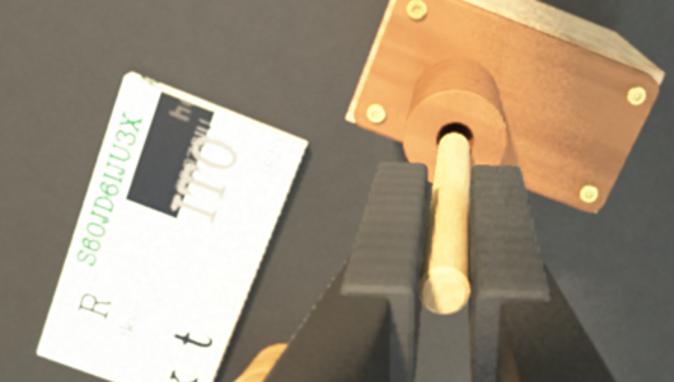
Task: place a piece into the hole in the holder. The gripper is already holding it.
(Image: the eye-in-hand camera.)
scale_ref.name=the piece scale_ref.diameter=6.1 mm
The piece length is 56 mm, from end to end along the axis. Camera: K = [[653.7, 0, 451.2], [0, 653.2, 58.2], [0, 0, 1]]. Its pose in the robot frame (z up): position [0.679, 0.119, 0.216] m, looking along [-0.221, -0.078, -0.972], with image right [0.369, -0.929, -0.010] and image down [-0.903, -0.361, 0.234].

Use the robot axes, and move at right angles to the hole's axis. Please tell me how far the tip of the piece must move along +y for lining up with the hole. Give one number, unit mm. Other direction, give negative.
0

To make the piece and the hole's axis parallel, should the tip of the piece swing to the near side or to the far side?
Near side

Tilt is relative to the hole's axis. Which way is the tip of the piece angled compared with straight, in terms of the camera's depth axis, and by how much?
Away from the camera, 3.8°

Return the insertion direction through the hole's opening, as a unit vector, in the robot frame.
[0.00, 0.00, -1.00]

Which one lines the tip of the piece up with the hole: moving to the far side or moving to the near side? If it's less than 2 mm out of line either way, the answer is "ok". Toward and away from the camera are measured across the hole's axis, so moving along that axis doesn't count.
ok

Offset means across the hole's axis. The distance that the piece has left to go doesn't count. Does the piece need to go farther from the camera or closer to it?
Closer to the camera, by 1 mm.

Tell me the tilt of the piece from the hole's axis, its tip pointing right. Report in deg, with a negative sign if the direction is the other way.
0.9

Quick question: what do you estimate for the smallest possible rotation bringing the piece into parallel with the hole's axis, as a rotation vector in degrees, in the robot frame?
[2, -3, 0]
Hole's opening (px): (455, 140)
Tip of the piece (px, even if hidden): (454, 147)
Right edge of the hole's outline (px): (473, 141)
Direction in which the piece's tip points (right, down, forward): [0.03, -0.17, 0.99]
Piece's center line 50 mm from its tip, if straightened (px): (451, 289)
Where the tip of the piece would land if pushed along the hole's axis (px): (454, 144)
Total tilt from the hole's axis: 3.9°
